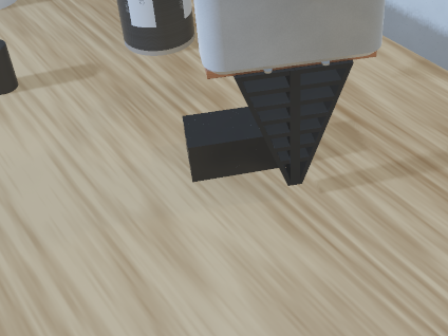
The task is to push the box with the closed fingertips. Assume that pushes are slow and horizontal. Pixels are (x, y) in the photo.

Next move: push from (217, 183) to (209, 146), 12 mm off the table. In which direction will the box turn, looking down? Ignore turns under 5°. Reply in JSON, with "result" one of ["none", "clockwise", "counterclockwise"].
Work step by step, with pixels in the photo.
In the photo, it goes mostly up.
The center of mass is at (239, 140). Projected to the push's height, it's at (240, 144).
The push's line passes left of the center of mass.
Pushing up, left of the center of mass, turns it clockwise.
Answer: {"result": "clockwise"}
